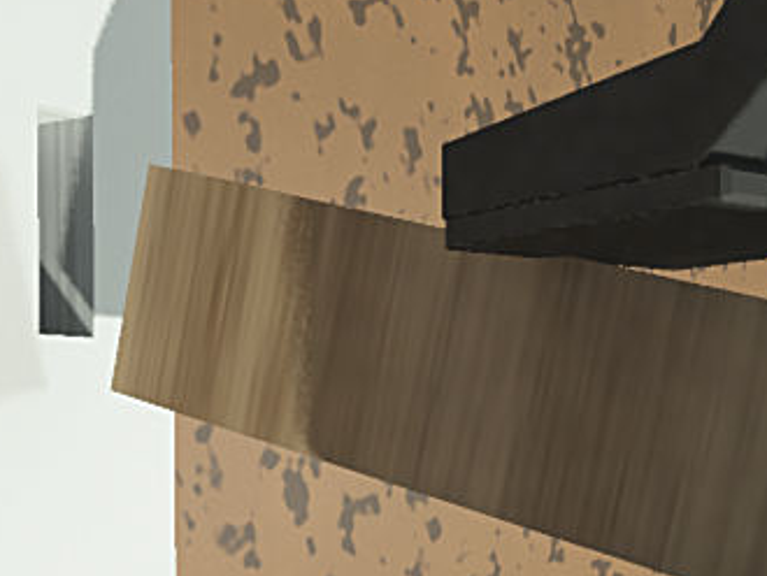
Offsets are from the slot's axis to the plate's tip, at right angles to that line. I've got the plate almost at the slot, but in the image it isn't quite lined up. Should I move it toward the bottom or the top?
top
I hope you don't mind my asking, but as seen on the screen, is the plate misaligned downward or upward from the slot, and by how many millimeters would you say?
Downward, 6.3 mm
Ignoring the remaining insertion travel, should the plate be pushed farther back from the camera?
No.
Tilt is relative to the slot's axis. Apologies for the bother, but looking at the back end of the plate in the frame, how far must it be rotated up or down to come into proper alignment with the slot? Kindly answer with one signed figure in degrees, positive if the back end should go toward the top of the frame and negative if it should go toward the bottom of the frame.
+13.8°
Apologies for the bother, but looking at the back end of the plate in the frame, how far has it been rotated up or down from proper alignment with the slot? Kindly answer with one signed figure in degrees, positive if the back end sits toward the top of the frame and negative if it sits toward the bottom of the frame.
-13.8°
